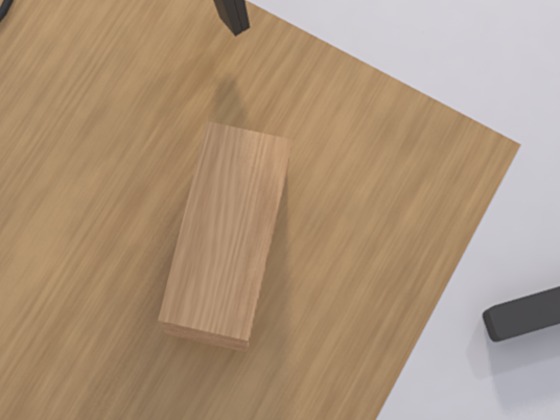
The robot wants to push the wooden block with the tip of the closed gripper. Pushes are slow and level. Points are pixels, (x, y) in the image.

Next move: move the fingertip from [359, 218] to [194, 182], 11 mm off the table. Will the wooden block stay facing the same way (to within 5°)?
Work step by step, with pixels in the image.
In the image, it goes mostly left.
The center of mass is at [227, 240]. Projected to the push's height, it's at [227, 247].
The push's line passes above the center of mass.
Pushing left, above the center of mass, turns it counterclockwise.
Answer: No.
